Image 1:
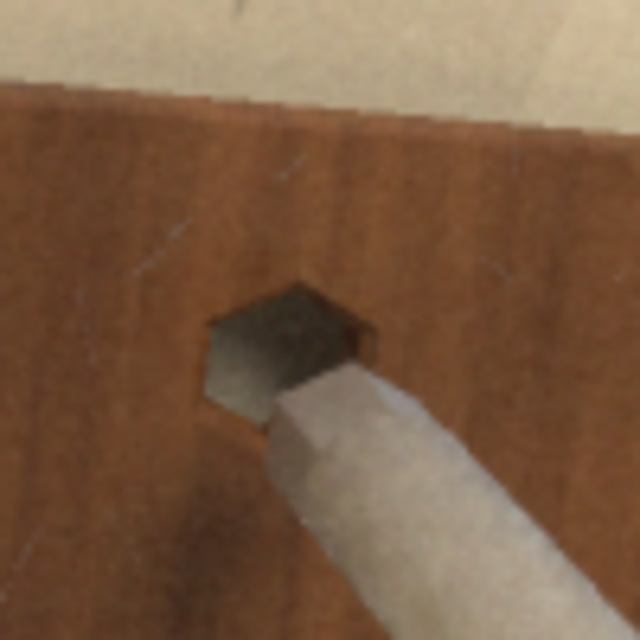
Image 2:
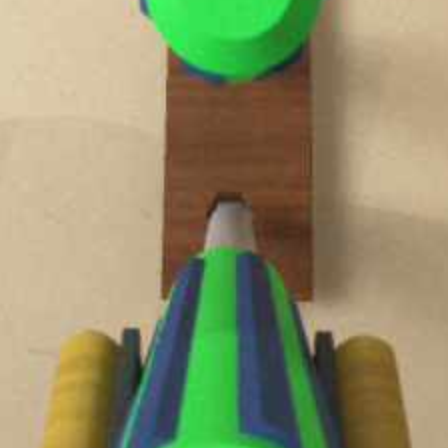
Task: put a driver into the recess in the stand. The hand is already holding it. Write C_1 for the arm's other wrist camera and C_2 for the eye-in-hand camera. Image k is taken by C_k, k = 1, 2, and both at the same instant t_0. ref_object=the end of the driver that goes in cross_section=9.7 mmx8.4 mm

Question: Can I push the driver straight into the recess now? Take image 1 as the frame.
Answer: Yes. It's lined up and straight, so push it straight in.
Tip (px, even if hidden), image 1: (338, 432)
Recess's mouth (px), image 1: (287, 372)
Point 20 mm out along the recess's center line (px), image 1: (385, 486)
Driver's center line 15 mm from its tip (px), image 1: (416, 524)
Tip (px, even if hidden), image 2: (230, 221)
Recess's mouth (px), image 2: (230, 215)
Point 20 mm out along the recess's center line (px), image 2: (230, 226)
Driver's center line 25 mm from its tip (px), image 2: (230, 238)
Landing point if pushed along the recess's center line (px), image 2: (230, 215)
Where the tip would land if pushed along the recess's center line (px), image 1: (286, 372)

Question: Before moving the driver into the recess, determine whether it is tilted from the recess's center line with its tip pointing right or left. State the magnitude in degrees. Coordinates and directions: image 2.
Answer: 0.2° right
